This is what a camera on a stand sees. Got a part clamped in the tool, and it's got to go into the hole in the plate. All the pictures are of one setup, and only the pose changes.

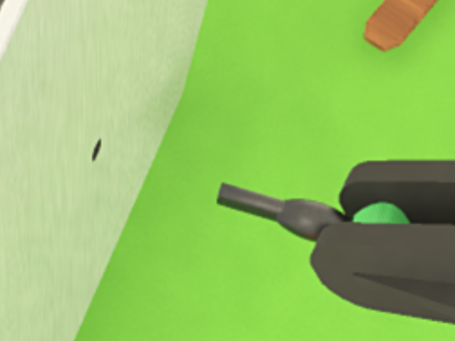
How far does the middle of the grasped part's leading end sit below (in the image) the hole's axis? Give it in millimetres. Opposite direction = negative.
-2

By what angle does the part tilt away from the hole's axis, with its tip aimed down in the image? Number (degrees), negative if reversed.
+7

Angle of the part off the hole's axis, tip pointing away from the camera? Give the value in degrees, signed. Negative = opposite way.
-2
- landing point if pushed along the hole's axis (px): (99, 141)
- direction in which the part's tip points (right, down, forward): [-0.94, -0.27, 0.21]

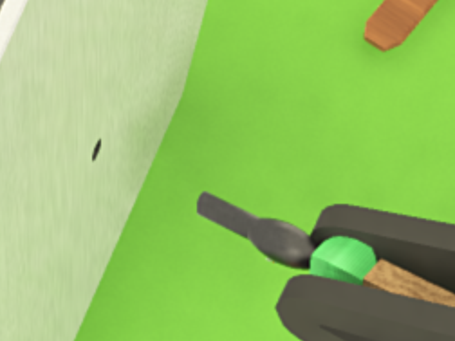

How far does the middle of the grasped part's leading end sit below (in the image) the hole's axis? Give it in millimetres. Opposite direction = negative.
+1

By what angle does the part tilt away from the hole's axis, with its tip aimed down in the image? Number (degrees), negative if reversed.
-3

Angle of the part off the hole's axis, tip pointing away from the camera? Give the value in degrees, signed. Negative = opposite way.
+16
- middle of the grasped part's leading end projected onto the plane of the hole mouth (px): (93, 155)
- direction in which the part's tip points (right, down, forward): [-0.78, -0.36, 0.51]

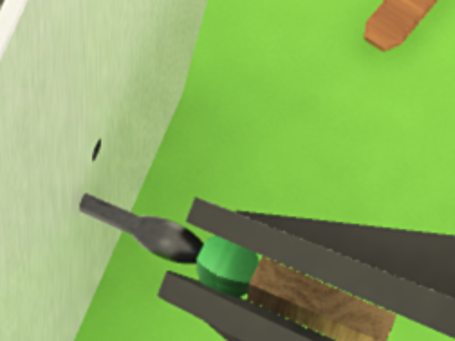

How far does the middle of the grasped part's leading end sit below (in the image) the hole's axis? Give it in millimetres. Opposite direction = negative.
+10

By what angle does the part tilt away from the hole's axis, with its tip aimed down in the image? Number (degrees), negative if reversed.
0

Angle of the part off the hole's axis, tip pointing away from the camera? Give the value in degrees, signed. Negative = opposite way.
0
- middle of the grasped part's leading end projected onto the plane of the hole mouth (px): (81, 201)
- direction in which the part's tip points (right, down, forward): [-0.89, -0.37, 0.26]

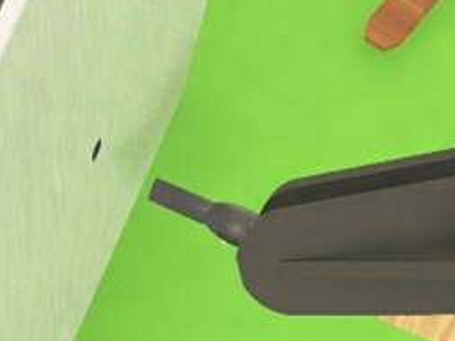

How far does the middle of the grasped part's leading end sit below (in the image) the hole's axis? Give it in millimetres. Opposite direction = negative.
+2

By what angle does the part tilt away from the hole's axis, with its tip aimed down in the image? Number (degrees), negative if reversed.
0

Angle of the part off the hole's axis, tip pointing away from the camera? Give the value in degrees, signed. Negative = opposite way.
0
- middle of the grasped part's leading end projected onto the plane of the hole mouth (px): (96, 164)
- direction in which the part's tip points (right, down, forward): [-0.89, -0.37, 0.26]

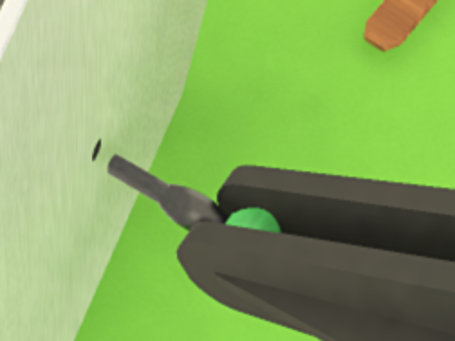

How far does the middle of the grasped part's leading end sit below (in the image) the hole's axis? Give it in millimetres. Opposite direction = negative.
+1

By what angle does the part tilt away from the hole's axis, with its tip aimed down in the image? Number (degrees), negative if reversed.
-7

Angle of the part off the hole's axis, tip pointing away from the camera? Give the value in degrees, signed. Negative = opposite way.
+4
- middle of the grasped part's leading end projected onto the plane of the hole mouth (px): (93, 155)
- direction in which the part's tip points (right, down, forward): [-0.82, -0.46, 0.33]
